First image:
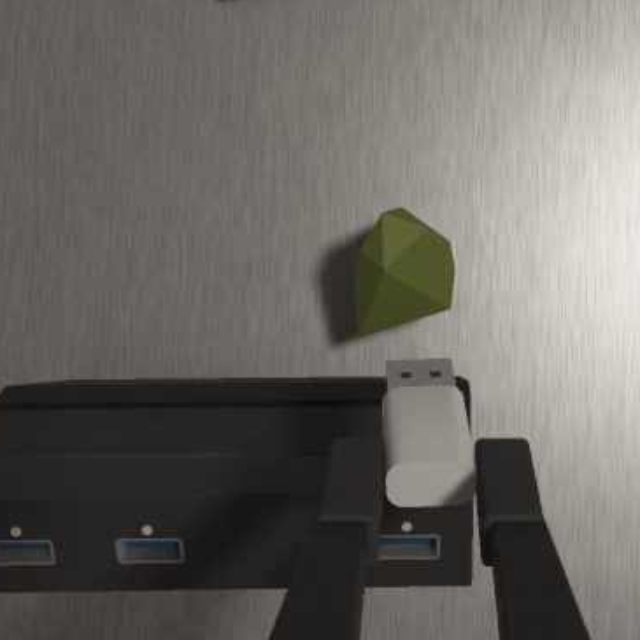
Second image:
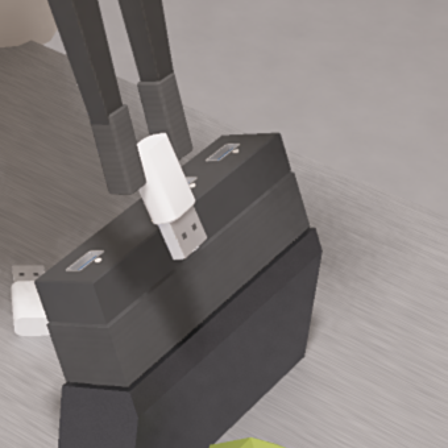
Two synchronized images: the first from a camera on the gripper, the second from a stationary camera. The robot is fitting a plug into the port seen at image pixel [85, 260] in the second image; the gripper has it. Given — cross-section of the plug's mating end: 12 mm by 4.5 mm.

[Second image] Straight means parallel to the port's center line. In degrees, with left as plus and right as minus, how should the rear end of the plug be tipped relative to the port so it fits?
-6°
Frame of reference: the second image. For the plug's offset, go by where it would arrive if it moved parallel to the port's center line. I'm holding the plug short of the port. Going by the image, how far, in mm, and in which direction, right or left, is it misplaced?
30 mm, right
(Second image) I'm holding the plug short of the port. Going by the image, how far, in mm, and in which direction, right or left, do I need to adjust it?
30 mm, left
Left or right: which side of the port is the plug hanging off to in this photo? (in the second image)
right
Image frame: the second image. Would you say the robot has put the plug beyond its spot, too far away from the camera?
No
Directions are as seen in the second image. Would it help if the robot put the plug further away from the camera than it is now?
Yes
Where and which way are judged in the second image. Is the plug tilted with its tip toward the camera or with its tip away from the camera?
It's tilted 2° with its tip toward the camera.
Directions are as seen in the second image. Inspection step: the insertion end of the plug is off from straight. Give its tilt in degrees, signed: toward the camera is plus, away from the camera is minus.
2°
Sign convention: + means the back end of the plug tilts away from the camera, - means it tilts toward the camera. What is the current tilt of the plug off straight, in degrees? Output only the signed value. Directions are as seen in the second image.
+2
